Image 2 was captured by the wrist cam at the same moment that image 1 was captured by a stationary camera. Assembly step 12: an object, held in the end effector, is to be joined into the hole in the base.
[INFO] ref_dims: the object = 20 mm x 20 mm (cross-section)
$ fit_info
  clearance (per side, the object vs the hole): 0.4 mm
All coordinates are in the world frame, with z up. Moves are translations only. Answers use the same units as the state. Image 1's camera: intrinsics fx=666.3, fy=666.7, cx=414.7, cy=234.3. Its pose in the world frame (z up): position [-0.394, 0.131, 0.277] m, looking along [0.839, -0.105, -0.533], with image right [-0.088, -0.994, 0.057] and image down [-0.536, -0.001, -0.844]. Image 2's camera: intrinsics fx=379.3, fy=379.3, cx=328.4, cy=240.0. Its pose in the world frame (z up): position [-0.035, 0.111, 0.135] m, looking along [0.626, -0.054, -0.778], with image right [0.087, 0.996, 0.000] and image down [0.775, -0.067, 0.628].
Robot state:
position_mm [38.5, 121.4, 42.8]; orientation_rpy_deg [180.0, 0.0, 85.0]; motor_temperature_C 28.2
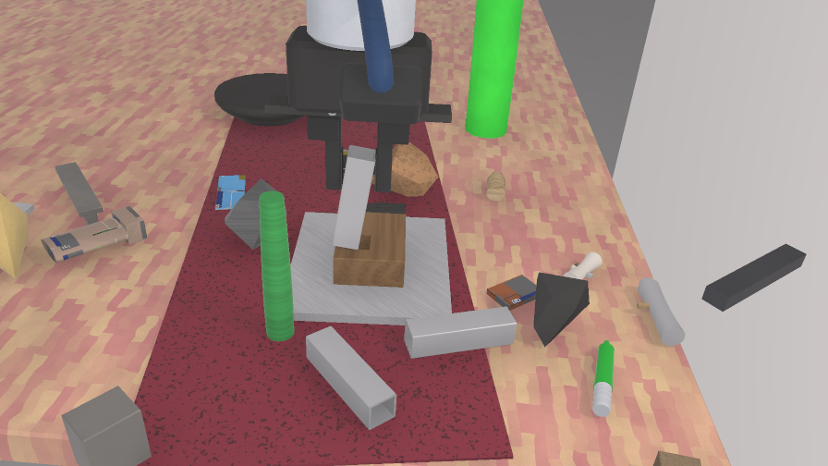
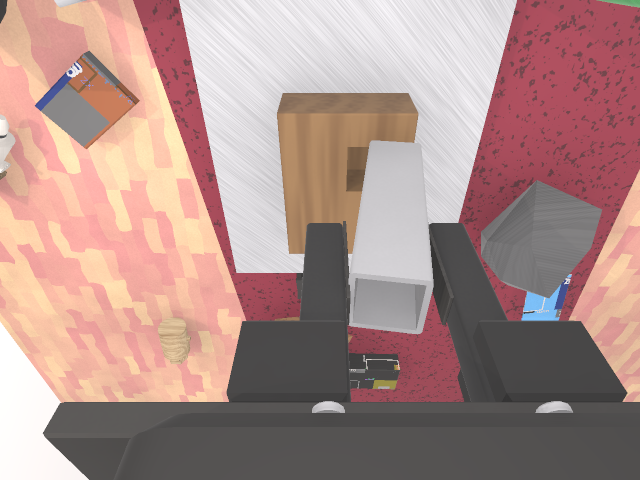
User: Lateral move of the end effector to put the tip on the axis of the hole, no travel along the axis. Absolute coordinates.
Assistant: [42.0, 113.1, 42.8]
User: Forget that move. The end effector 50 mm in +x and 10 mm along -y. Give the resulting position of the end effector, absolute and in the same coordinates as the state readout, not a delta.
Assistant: [88.5, 111.4, 42.8]
